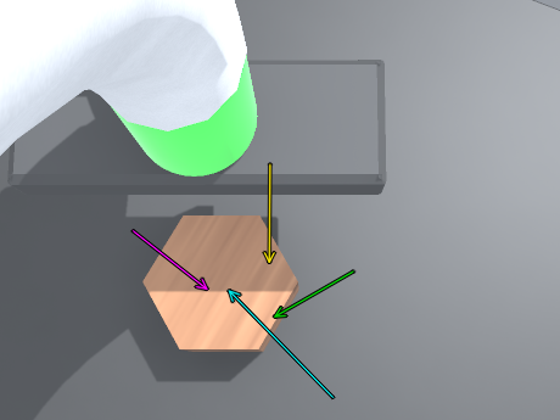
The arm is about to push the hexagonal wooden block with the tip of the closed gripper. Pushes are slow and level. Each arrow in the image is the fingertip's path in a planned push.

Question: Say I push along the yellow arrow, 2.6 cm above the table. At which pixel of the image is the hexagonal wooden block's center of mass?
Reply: [224, 286]

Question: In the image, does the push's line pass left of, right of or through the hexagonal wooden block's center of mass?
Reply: Right of it

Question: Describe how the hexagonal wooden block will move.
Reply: It slides, and turns clockwise by about 20° (seen from above).
